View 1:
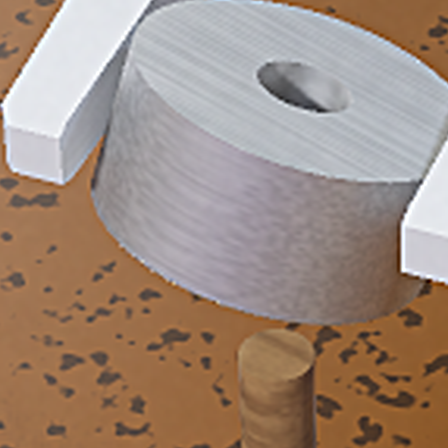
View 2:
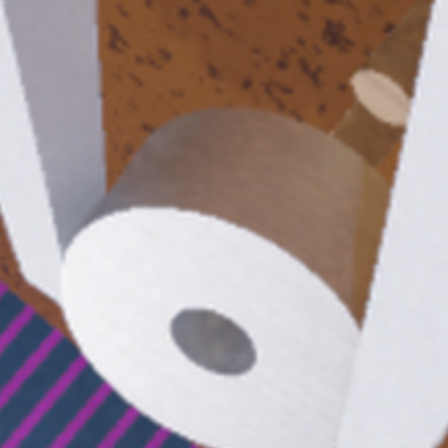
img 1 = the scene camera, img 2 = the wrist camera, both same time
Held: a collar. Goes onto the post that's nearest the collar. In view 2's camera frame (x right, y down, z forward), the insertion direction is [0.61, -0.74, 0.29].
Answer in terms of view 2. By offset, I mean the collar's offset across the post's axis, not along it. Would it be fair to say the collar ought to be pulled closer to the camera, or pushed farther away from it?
pulled

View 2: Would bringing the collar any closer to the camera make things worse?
No

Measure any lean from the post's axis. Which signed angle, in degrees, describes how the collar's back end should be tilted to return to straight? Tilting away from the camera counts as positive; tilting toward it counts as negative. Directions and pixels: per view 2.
+19°

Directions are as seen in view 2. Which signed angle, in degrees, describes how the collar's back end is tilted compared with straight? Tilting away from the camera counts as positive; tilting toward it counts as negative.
-19°

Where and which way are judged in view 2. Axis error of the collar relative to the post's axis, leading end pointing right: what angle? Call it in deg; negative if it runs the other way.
-7

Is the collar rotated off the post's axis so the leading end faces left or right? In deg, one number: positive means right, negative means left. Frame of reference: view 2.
-7
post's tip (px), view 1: (276, 354)
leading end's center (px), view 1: (258, 229)
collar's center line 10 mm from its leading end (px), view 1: (290, 131)
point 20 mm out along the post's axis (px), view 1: (271, 187)
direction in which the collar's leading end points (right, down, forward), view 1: [-0.29, 0.82, 0.50]
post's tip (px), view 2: (383, 98)
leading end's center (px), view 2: (274, 237)
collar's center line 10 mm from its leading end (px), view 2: (232, 308)
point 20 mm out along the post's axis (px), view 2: (259, 246)
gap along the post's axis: 17 mm
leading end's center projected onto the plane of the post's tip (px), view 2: (378, 112)
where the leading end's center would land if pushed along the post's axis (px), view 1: (263, 373)

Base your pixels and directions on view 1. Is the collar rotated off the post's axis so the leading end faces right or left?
left

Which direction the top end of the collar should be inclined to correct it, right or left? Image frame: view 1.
It should be inclined to the left.
